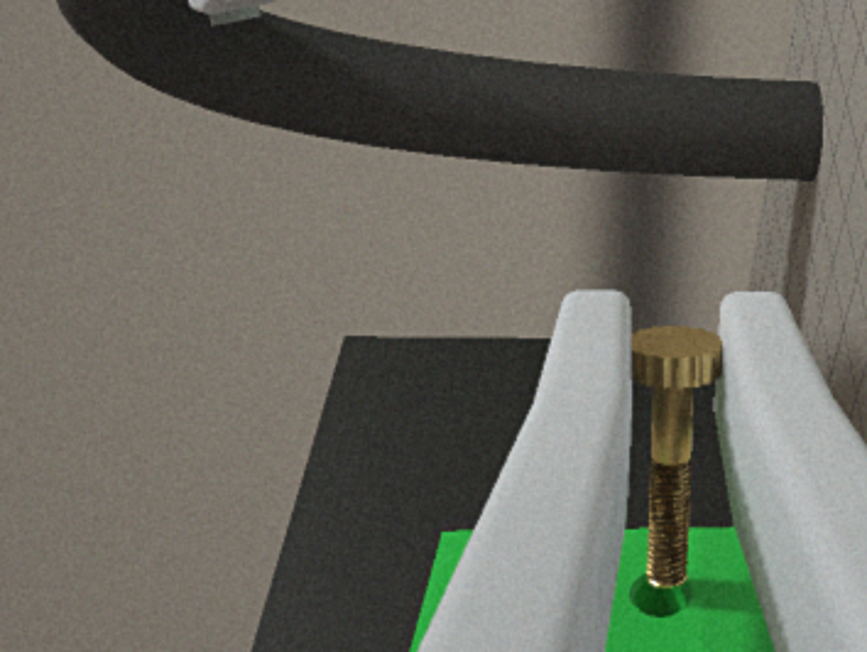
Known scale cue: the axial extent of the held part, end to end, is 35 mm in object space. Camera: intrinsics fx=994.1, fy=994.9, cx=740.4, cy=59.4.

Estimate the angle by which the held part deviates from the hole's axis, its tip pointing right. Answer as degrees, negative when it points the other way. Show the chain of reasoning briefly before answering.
Tip at (667, 577)
30 mm back along its center line: (673, 375)
If it were straight, that would be at (677, 392)
The difference has a component of 5.0 px left
At about 7.05 px/mm, that's 5.0 / 7.05 = 0.7 mm
Its back end leans asin(0.7 / 30) = 1° that way, so its tip points right
=> 1
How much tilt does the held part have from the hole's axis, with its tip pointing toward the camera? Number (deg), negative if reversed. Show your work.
If it were straight, the held part would be seen about 50° from end-on
It's seen about 60° from end-on
Its back end leans 60 - 50 = 10° away from the camera, so its tip points toward the camera
=> 10
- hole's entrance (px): (660, 593)
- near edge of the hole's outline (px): (659, 613)
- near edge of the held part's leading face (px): (666, 589)
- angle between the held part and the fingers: 100°
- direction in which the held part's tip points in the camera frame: [-0.04, 1.00, 0.04]
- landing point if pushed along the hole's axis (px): (666, 589)
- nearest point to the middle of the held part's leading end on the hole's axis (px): (661, 581)
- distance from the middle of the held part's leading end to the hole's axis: 1.1 mm
